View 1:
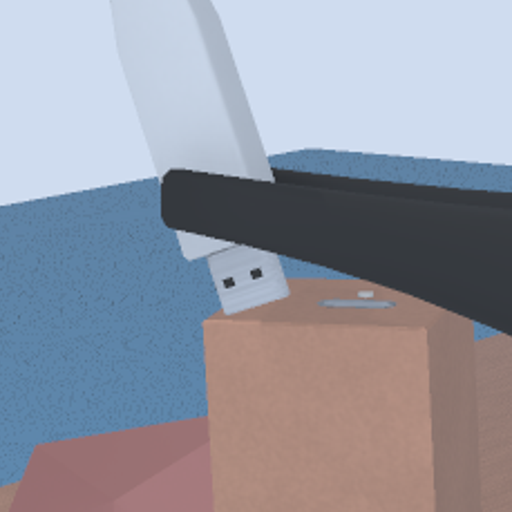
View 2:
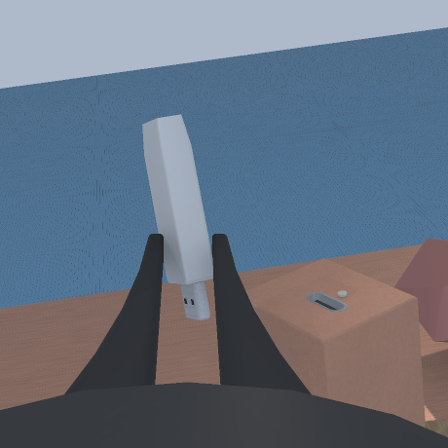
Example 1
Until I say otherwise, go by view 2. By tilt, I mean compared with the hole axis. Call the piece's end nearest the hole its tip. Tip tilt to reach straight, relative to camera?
19° away from the camera.
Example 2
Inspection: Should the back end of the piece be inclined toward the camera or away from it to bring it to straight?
The back end should be inclined 19° toward the camera.
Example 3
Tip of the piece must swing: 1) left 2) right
1
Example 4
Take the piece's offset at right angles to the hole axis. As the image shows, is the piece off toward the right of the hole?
No
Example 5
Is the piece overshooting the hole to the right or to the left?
left
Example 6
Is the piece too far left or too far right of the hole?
left
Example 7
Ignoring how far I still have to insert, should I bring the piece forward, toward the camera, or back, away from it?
I should bring it back.
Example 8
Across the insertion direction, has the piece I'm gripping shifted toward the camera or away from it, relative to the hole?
It has shifted toward the camera.
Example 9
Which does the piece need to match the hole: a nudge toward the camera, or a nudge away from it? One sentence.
It needs a nudge away from the camera.
